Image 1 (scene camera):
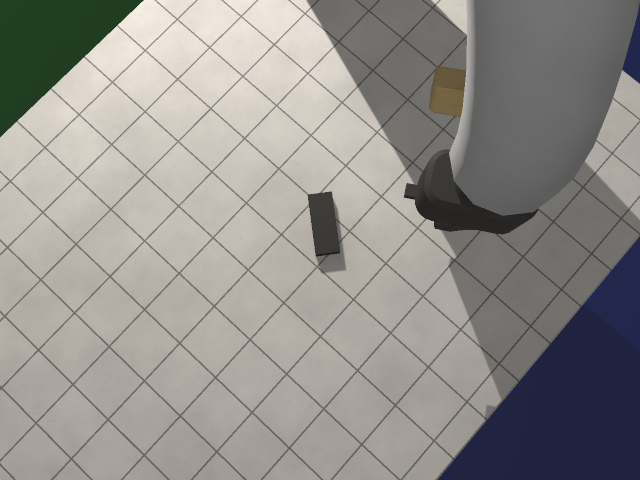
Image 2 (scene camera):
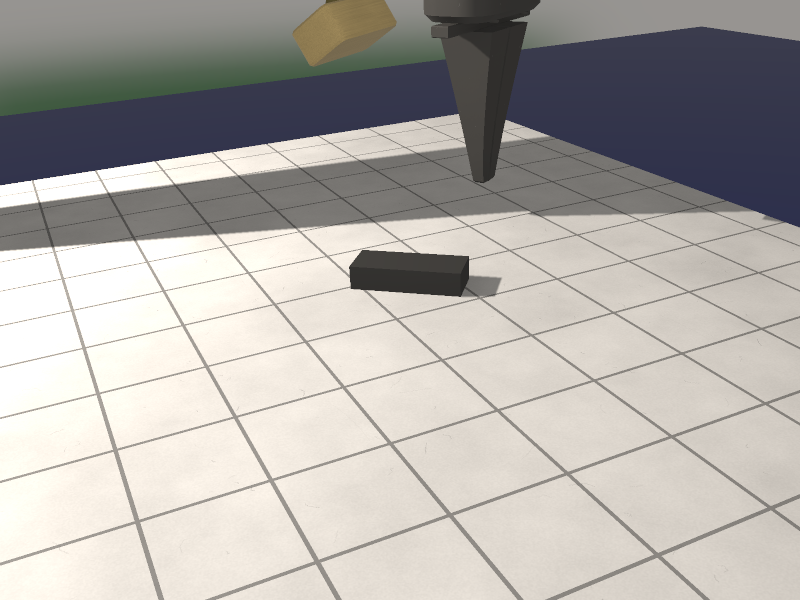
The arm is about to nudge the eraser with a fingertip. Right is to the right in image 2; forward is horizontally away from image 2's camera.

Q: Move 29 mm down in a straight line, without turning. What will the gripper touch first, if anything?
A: The table
